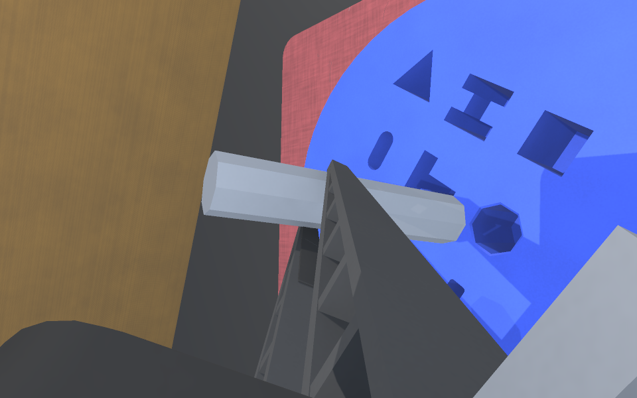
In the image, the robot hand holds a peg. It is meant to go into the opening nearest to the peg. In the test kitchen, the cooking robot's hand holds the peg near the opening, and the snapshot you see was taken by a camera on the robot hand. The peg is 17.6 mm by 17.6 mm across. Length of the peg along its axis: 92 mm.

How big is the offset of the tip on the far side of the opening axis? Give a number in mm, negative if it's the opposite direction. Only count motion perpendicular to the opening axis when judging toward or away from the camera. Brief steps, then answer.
Tip at (447, 219), opening at (495, 229)
Gap along the axis ≈ 23.1 mm
Pushed straight in, it lands at (474, 221)
Its miss has a component of 20.8 px to the far side
Scale that way ≈ 2.36 px/mm
Offset = 20.8 / 2.36 = 8.8 mm
=> 8.8

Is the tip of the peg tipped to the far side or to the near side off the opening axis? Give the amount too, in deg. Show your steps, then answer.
Tip at (447, 219)
50 mm back along its center line: (335, 202)
If it were straight, that would be at (365, 213)
The difference has a component of 36.0 px to the far side
At about 2.36 px/mm, that's 36.0 / 2.36 = 15.3 mm
Its back end leans asin(15.3 / 50) = 18° that way, so its tip points to the near side
=> Near side, 18°
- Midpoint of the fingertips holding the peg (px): (322, 196)
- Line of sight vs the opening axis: 23°
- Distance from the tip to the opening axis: 9.2 mm
